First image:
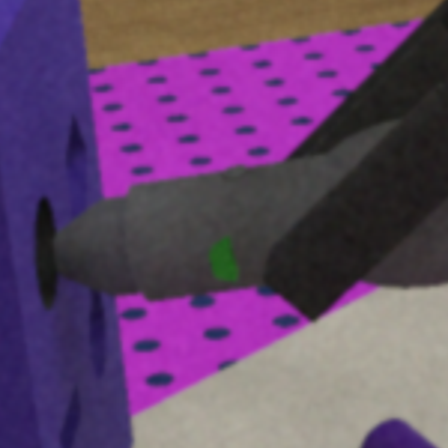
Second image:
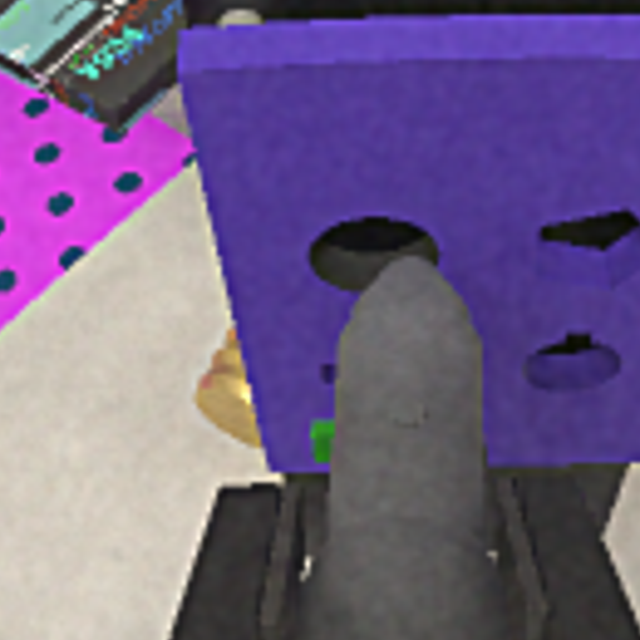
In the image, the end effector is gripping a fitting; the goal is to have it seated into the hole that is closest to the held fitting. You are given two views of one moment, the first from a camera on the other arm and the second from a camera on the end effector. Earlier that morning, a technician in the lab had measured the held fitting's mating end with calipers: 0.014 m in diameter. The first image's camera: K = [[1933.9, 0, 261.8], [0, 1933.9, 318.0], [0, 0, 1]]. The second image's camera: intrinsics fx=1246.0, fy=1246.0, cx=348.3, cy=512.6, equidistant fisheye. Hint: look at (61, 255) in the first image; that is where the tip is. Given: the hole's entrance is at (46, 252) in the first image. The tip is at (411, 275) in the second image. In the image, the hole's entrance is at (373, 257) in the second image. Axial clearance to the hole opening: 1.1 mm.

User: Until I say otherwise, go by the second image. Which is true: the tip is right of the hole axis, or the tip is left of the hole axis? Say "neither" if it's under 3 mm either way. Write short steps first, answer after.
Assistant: Tip at (411, 275), hole at (373, 257)
Gap along the axis ≈ 1.1 mm
Pushed straight in, it lands at (411, 268)
Its miss has a component of 36.9 px right
Scale that way ≈ 8.23 px/mm
Offset = 36.9 / 8.23 = 4.5 mm
=> Right
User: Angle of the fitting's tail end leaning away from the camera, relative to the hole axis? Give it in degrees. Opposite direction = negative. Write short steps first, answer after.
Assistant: If it were straight, the fitting would be seen about 55° from end-on
It's seen about 47° from end-on
Its tail end leans 55 - 47 = 8° towards the camera, so its tip points away from the camera
=> -8
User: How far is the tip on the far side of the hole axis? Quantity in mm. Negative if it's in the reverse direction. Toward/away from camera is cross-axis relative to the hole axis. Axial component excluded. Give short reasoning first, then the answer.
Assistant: The second image: tip at (411, 275), hole at (373, 257)
The first image: tip at (61, 255), hole at (46, 252)
Let g be the gap along the axis, d the offset away from the second image's camera, and s the offset to the right in the second image
s ≈ 4.5 mm
In the second image it looks 2.4 mm out along the axis: 0.81 g + 0.58 d - 0.01 s = 2.4
In the first image it looks 0.4 mm across the axis (down is positive): 0.89 d - 0.45 s = 0.4
Solving: g = 1.1 mm, d = 2.7 mm
=> 2.7
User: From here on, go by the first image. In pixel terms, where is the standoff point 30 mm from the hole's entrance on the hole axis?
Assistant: (263, 245)
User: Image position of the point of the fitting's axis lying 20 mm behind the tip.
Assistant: (199, 235)
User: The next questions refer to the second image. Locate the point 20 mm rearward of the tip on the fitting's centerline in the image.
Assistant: (408, 405)
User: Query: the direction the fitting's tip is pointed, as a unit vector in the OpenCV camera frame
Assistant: [0.05, -0.85, 0.53]
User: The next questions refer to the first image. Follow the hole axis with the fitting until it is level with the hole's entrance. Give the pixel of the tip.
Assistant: (54, 255)
